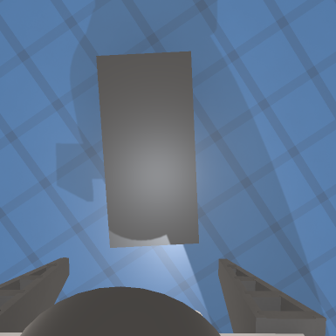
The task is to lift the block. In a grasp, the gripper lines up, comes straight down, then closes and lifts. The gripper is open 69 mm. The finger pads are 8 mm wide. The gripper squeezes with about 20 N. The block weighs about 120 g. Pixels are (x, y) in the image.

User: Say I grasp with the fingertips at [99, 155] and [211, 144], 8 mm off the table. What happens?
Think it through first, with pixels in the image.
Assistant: Way in: clear.
The fingers overlap it by 20 mm from their tips.
Width at the pads: 48 mm
Once gripped, the pads press on it head-on.
Weight: about 120 g
Center of mass: [151, 150], 1 mm horizontally from the middle of where it's gripped
The pads can hold that.
Answer: It's held firmly, and lifts cleanly.
